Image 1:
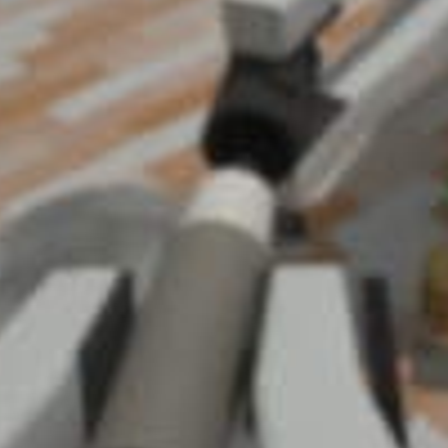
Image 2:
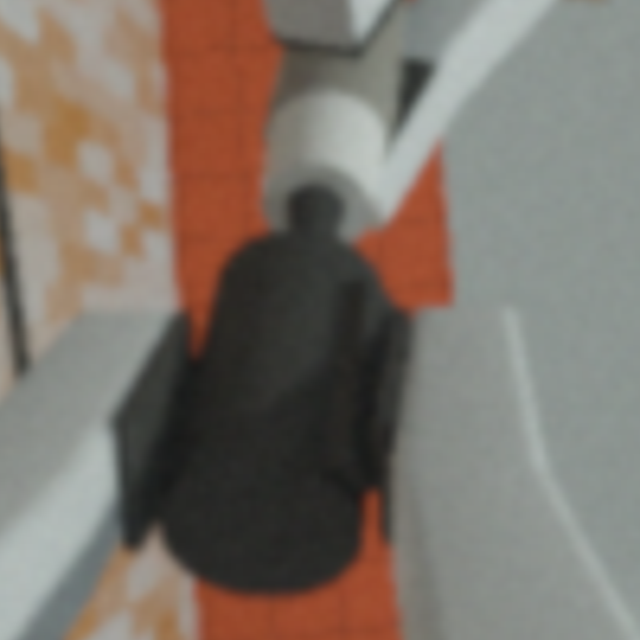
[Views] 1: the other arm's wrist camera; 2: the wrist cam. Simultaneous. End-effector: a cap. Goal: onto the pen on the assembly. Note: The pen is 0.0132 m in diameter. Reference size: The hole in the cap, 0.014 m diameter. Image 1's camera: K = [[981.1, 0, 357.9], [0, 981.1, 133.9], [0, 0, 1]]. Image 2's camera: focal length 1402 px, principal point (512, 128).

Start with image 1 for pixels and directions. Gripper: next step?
It's lined up and straight, so slide it straight on.
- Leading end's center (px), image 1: (250, 148)
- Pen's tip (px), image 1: (244, 169)
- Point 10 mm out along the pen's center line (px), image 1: (254, 133)
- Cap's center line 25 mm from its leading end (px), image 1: (273, 70)
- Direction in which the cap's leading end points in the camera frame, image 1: [-0.08, 0.56, -0.83]
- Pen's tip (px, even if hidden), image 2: (307, 257)
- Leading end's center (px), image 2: (301, 293)
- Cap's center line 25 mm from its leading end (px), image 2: (268, 488)
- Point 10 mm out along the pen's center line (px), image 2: (296, 323)
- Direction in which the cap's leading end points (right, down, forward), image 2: [-0.01, -0.56, 0.83]
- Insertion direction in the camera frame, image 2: [-0.01, -0.56, 0.83]
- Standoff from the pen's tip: 5.6 mm
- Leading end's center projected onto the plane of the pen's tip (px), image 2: (307, 257)
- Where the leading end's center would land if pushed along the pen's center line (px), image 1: (244, 169)
